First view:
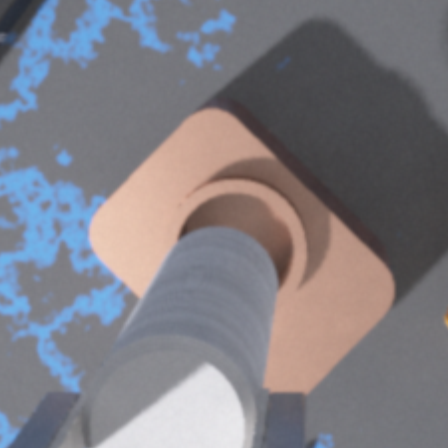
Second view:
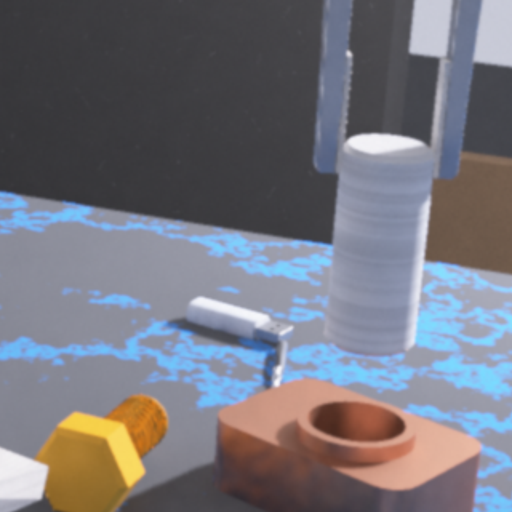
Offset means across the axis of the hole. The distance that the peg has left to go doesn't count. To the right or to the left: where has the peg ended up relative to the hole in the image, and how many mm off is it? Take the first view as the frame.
To the left, 1 mm
